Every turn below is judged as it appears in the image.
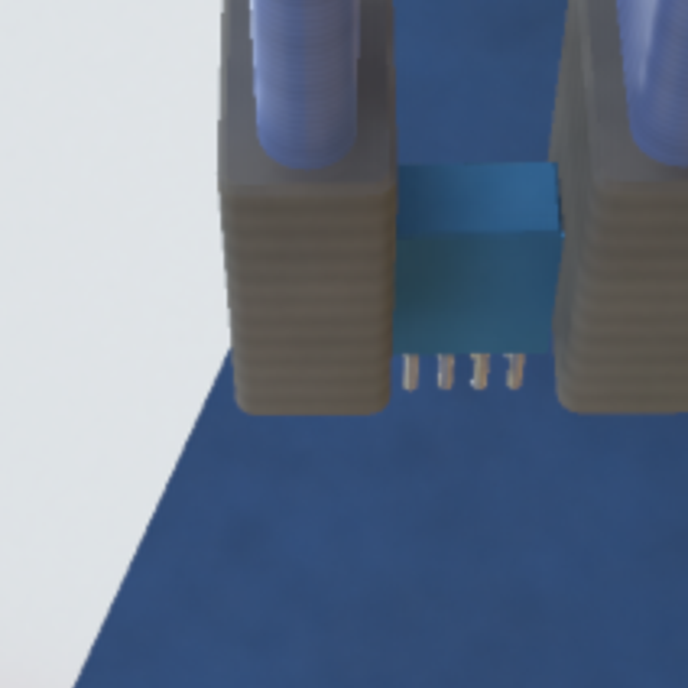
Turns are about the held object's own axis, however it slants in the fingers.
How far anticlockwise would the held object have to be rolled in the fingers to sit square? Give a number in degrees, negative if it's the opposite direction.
-1
